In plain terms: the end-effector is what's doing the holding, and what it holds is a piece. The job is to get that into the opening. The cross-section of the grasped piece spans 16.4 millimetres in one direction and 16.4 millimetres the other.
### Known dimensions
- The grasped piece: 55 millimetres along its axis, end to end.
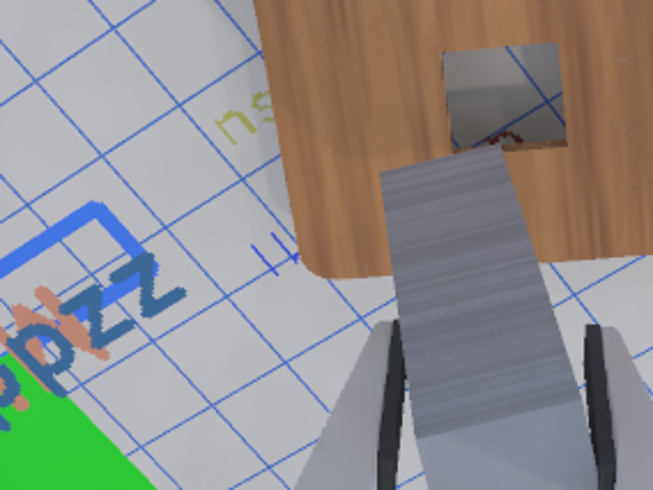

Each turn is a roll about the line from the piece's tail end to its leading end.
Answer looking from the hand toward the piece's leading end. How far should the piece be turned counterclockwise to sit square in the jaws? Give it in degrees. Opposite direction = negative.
-12
